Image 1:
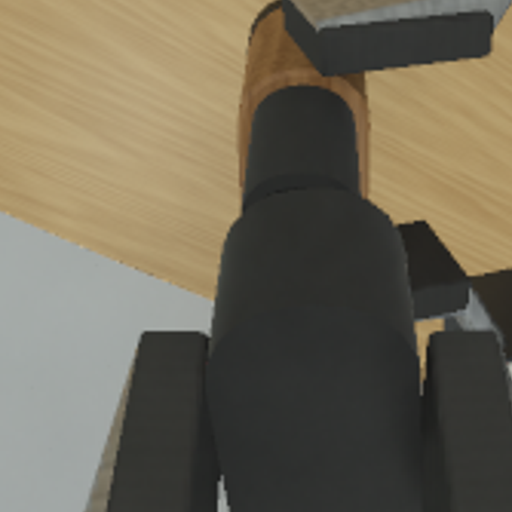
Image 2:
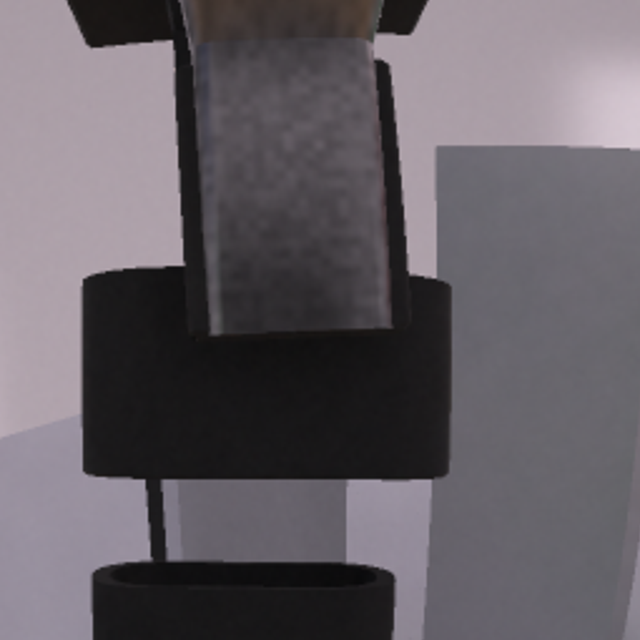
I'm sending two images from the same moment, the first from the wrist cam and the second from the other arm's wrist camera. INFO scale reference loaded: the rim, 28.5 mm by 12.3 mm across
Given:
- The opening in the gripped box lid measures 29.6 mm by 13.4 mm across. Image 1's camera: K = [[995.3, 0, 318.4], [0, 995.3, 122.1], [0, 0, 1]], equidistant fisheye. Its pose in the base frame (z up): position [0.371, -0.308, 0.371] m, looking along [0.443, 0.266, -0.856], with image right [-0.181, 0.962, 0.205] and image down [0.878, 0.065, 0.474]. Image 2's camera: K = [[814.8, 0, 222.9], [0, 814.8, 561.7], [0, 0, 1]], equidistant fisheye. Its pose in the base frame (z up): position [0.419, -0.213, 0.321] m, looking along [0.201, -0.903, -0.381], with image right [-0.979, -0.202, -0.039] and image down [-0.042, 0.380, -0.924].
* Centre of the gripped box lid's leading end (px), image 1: (320, 334)
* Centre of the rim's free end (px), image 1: (302, 291)
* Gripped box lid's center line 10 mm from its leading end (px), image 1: (320, 406)
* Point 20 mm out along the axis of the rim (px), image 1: (299, 424)
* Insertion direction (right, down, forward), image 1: [0.00, -0.45, 0.89]
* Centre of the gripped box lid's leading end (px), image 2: (267, 471)
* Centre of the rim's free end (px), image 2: (243, 573)
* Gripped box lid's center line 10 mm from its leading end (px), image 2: (267, 359)
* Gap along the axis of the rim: 9.7 mm
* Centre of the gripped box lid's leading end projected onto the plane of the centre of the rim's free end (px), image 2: (265, 578)
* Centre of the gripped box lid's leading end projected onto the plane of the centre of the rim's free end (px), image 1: (319, 275)
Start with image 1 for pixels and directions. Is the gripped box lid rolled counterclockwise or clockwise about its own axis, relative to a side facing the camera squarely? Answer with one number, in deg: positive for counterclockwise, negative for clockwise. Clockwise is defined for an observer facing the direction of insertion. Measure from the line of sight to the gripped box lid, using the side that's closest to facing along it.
3.6
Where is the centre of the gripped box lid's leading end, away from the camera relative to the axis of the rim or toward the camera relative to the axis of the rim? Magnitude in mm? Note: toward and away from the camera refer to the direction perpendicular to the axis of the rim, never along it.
Toward, 2.1 mm
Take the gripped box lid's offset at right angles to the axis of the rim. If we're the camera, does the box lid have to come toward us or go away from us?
away from us
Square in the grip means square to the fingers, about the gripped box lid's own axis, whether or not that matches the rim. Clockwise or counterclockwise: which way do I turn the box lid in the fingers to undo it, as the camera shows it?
clockwise
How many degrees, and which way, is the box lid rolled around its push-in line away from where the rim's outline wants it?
3.7° counterclockwise.
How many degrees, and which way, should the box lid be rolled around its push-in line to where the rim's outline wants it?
3.7° clockwise.
